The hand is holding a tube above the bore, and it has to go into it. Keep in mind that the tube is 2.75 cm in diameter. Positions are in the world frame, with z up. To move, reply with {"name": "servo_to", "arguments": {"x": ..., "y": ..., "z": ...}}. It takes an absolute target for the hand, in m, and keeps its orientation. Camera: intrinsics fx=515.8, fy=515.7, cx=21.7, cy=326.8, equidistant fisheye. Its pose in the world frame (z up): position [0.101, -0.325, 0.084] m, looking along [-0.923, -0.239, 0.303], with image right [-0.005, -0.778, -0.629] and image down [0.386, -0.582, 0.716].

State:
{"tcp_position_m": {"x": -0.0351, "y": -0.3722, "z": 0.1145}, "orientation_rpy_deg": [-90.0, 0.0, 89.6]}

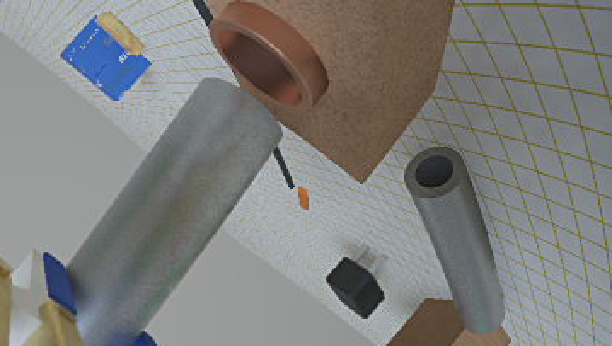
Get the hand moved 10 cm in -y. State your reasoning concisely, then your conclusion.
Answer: Now at {"x": -0.0351, "y": -0.3722, "z": 0.1145}
Move by {"x": 0.0000, "y": -0.1000, "z": 0.0000}
x: -0.0351 + 0.0000 = -0.0351
y: -0.3722 - 0.1000 = -0.4722
z: 0.1145 + 0.0000 = 0.1145
Answer: {"name": "servo_to", "arguments": {"x": -0.0351, "y": -0.4722, "z": 0.1145}}
